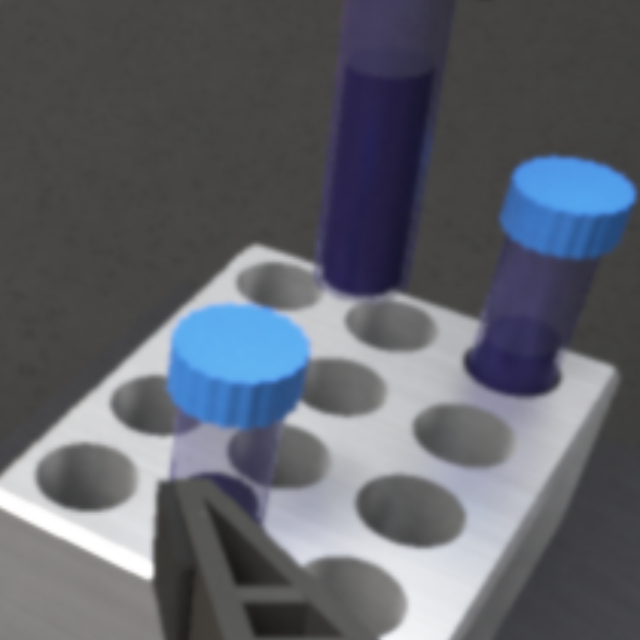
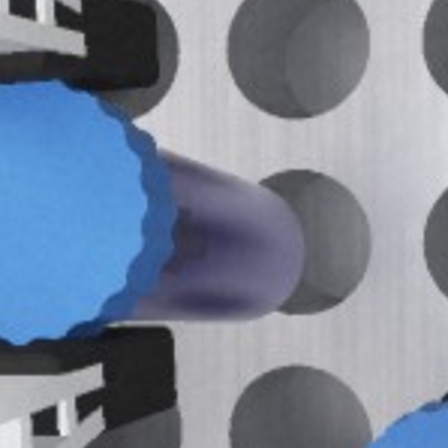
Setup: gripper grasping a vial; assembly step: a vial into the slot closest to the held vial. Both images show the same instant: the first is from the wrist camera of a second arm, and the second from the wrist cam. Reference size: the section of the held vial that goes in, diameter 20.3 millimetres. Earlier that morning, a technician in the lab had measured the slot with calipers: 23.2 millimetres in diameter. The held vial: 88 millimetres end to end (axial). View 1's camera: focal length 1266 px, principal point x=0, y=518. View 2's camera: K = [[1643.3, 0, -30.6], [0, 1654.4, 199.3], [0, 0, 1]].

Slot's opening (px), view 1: x=338, y=386
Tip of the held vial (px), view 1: x=360, y=283
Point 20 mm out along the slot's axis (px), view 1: x=354, y=316
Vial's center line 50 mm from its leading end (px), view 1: x=391, y=55
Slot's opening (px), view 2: x=298, y=242
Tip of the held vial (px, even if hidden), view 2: x=235, y=251
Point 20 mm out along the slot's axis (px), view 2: x=266, y=247
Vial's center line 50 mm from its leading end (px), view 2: x=134, y=231
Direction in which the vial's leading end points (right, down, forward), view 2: [0.38, 0.07, 0.92]
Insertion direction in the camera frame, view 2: [0.42, -0.01, 0.91]
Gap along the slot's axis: 29.9 mm
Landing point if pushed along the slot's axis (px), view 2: x=286, y=243
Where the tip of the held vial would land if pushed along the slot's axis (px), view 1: x=336, y=390
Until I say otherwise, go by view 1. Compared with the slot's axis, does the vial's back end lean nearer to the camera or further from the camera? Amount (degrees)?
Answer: Further, 3.8°
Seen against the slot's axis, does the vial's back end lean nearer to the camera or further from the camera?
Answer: Further
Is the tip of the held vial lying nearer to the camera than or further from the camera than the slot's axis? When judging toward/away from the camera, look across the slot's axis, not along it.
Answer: Nearer
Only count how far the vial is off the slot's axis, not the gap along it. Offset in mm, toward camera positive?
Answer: 1.8 mm
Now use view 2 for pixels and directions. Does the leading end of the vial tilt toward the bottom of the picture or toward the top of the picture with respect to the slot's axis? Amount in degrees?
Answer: Down, 5.0°
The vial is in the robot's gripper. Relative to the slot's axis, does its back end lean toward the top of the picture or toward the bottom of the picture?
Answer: Up
